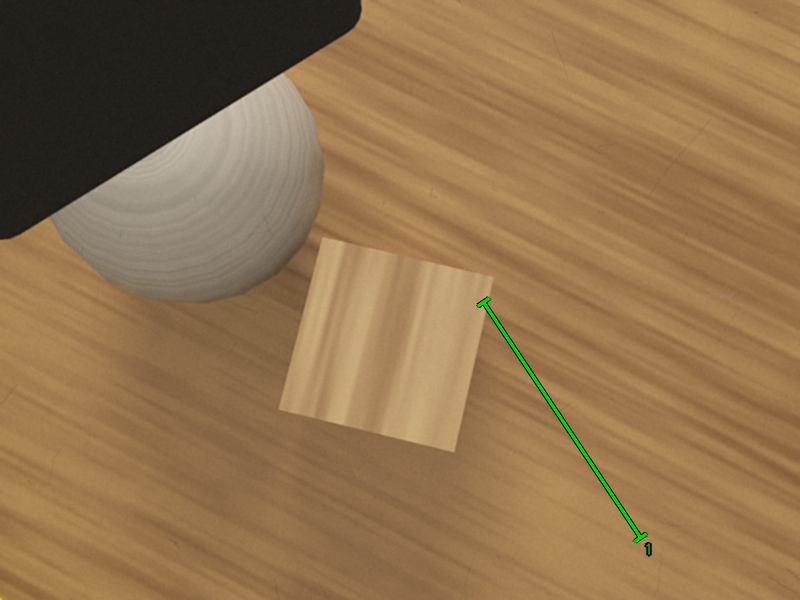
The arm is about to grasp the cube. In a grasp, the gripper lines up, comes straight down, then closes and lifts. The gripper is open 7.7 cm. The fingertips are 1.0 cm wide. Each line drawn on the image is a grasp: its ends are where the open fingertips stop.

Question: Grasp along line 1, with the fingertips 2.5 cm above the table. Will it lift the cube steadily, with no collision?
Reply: No.
